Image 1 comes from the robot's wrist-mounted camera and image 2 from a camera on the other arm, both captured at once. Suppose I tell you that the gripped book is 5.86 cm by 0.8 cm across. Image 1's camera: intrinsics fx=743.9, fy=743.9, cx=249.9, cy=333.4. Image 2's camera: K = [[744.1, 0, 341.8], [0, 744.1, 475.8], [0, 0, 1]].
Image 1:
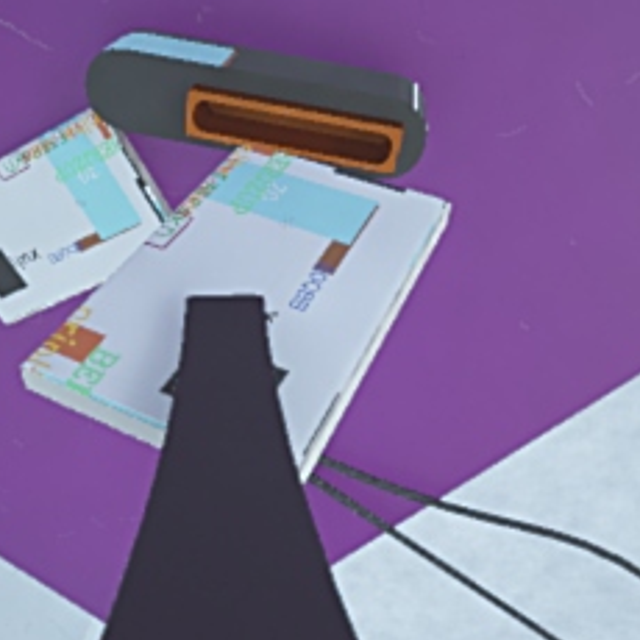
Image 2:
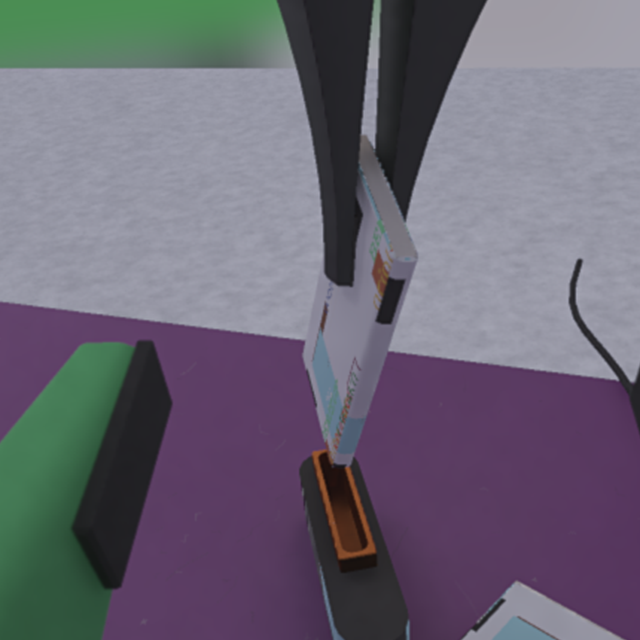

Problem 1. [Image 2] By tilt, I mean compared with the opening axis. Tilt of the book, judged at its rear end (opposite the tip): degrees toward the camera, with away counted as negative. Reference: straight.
15°
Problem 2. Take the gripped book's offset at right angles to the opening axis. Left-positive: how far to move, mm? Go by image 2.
-2.3 mm
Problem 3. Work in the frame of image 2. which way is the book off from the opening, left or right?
left
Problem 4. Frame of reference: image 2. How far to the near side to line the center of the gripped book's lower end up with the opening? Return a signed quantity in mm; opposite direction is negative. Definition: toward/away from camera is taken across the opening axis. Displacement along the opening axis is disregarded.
16.9
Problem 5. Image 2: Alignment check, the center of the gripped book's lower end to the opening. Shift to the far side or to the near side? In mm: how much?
near side, 16.9 mm
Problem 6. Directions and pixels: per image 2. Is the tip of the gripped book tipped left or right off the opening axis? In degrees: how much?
left, 14°
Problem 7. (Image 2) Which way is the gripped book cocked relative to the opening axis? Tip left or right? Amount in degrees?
left, 14°
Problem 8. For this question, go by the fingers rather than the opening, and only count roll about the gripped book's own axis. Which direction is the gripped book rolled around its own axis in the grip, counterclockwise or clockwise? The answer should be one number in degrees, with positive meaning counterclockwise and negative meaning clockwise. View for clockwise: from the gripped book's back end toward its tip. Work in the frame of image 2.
0
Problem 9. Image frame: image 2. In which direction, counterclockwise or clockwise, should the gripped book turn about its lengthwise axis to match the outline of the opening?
clockwise
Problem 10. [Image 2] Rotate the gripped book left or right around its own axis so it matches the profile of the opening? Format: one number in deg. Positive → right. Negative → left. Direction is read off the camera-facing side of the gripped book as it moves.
-3
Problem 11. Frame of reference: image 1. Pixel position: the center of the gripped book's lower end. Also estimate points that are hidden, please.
(339, 181)
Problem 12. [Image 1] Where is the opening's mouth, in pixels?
(290, 132)
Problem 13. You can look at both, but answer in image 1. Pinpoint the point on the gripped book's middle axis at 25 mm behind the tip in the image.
(299, 233)
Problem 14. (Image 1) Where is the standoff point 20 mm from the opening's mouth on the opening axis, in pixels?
(281, 156)
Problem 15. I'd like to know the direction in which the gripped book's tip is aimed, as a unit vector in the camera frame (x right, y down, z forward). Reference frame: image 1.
[0.46, -0.63, 0.63]
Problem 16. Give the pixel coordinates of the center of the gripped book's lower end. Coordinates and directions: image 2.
(325, 407)
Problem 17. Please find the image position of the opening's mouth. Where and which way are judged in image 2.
(341, 497)
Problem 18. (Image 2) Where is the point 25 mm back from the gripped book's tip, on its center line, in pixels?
(337, 360)
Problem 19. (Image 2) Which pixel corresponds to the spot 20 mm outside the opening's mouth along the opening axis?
(337, 457)
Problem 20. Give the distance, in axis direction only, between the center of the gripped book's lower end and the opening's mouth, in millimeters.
31.3 mm
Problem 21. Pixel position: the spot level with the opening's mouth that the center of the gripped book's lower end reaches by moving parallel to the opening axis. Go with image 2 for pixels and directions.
(332, 470)
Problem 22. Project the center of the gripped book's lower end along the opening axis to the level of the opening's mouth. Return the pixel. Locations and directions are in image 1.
(347, 141)
